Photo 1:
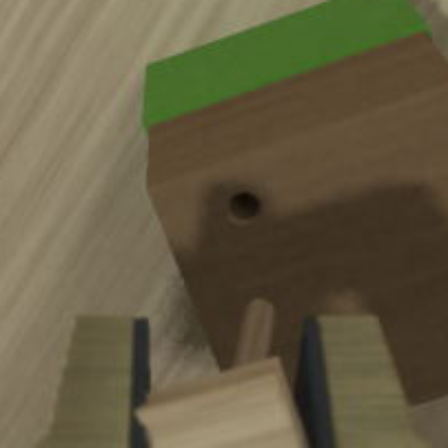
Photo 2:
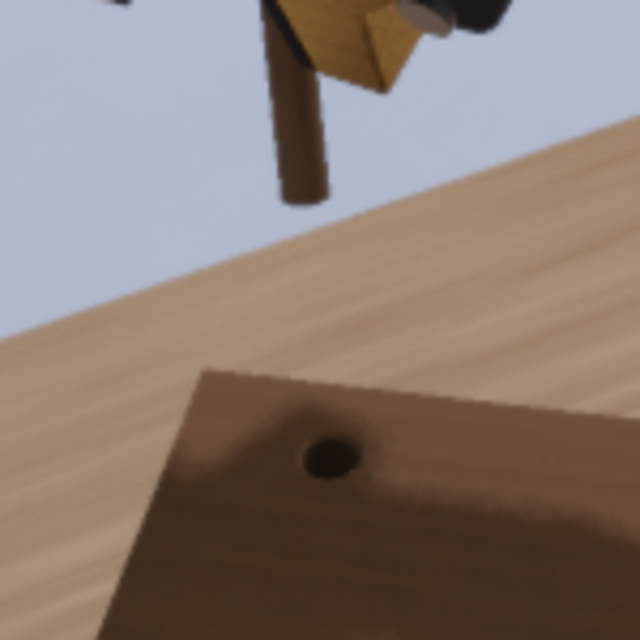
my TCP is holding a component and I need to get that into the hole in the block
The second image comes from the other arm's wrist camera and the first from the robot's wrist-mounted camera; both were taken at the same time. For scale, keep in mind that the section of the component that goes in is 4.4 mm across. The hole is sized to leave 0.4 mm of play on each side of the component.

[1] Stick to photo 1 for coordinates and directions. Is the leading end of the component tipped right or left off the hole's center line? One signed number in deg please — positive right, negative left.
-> 8.0
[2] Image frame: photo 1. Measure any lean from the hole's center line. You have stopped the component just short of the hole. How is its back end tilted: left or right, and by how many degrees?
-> Left, 8.0°
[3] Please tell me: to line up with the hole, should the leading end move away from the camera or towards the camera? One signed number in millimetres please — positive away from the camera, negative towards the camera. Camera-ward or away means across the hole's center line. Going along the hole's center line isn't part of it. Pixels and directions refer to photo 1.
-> 0.1
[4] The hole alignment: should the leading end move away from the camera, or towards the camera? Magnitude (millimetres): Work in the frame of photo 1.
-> away, 0.1 mm
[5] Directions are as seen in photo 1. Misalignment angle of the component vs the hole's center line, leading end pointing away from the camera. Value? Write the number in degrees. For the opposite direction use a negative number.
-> 13.6
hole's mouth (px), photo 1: (244, 208)
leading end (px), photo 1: (259, 314)
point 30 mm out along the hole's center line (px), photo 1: (259, 313)
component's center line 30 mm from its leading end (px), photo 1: (238, 421)
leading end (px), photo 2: (305, 197)
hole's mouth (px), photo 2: (329, 455)
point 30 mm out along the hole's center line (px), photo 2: (305, 200)
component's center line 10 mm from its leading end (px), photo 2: (294, 89)
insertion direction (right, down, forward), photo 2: [0.10, 0.83, 0.55]
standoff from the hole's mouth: 30.3 mm
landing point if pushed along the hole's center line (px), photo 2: (330, 454)
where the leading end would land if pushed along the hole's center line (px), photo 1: (244, 207)
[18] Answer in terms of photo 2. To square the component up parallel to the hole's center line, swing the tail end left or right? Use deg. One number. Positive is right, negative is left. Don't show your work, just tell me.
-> 0.5
